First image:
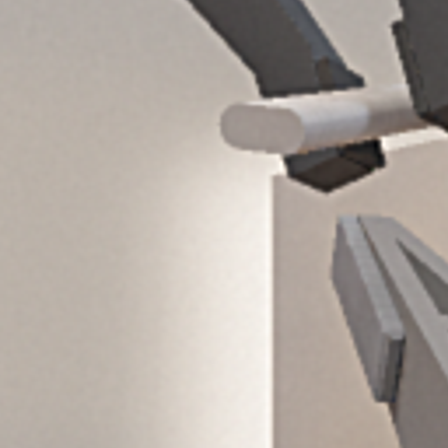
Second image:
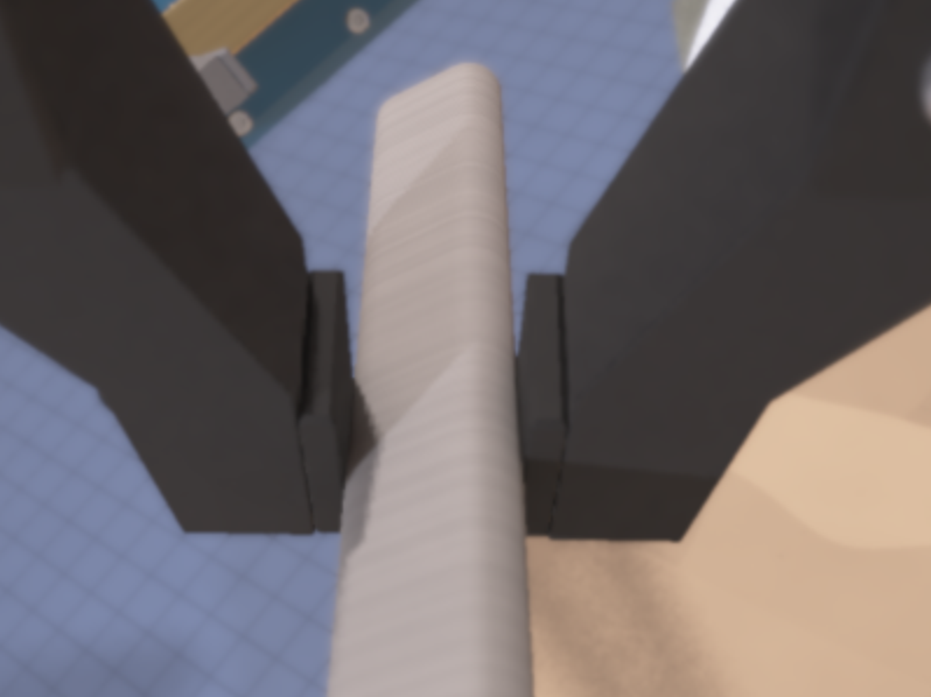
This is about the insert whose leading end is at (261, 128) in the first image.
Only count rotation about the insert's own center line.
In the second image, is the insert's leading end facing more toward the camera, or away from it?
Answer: away
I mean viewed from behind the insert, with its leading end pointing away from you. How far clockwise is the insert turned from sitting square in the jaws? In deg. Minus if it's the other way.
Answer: -30
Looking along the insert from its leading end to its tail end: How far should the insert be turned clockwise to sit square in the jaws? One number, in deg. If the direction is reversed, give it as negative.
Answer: -30
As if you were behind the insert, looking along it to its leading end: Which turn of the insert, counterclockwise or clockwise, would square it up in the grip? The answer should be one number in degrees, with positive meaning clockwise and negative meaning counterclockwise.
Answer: 30
